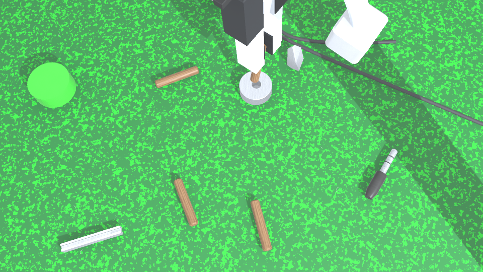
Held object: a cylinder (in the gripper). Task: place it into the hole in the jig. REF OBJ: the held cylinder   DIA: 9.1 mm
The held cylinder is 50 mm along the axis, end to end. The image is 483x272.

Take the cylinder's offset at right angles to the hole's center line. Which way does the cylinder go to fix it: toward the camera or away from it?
Away from the camera, 3.3 mm.

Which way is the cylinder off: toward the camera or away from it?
Toward the camera, 3.3 mm.

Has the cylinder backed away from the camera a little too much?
No

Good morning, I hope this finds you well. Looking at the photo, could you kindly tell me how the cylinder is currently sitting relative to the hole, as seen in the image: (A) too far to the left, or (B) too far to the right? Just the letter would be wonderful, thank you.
A

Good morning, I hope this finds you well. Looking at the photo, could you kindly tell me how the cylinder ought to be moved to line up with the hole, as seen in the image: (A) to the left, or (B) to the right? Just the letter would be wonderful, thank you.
B

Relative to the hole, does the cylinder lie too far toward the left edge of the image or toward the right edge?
It lies too far toward the left edge.
